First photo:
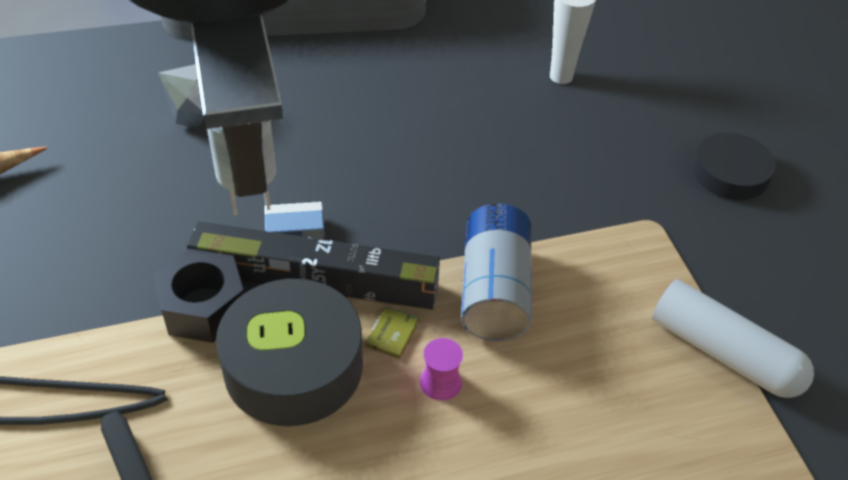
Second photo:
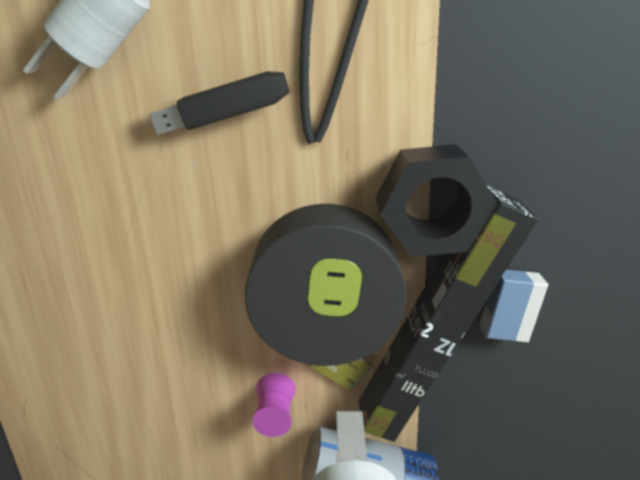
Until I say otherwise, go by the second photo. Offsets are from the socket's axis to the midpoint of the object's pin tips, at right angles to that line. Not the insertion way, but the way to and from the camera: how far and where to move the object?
2.6 mm farther from the camera
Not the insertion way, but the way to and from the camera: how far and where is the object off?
2.6 mm too close to the camera
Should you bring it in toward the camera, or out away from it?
Out away from it
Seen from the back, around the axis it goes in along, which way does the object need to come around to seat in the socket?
Clockwise
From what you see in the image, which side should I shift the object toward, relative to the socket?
The left
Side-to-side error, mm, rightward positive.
1.7 mm
